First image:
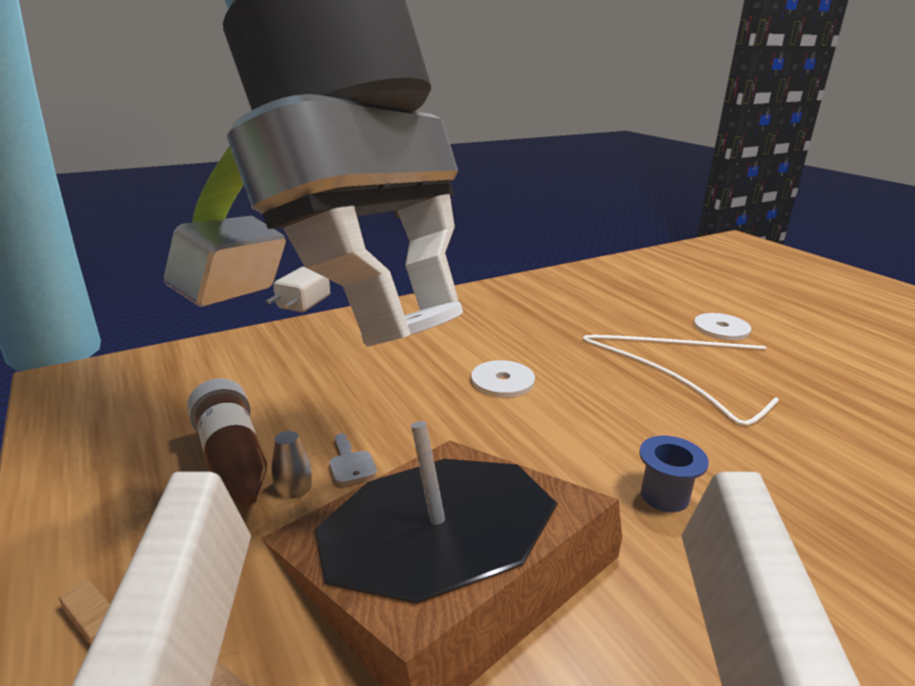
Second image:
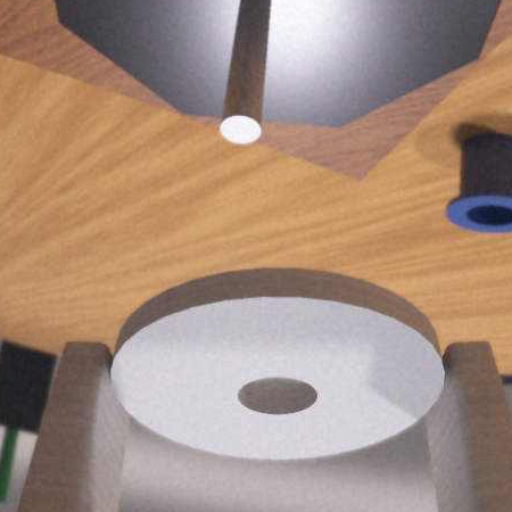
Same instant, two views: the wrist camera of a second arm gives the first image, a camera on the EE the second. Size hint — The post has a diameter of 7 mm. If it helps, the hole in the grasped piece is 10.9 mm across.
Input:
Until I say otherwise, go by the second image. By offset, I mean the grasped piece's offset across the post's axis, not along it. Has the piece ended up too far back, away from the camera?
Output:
Yes
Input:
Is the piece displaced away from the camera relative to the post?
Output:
Yes
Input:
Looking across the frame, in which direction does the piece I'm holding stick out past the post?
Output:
To the right.
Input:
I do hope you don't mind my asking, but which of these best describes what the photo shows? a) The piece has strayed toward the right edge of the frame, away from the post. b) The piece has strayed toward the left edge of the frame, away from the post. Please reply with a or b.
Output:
a
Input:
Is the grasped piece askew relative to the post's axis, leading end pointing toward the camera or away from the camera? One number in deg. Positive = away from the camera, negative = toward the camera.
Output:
+10
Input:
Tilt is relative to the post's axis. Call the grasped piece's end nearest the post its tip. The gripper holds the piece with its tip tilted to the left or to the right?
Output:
The tip is tilted to the left.
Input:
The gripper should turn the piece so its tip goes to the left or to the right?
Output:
So the tip goes to the right.
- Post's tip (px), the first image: (418, 424)
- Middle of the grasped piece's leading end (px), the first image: (413, 327)
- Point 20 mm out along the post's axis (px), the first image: (410, 382)
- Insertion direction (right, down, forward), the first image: [0.16, 0.95, 0.28]
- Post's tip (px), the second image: (240, 129)
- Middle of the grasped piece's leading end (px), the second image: (277, 369)
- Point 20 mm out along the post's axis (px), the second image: (230, 225)
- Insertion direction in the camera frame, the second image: [0.05, -0.82, 0.56]
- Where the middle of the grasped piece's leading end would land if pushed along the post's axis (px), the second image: (288, 139)
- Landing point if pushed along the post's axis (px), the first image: (430, 416)
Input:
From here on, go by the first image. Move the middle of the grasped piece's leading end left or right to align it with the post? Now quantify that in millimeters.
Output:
6 mm left
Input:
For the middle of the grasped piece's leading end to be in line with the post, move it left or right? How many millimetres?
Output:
6 mm left
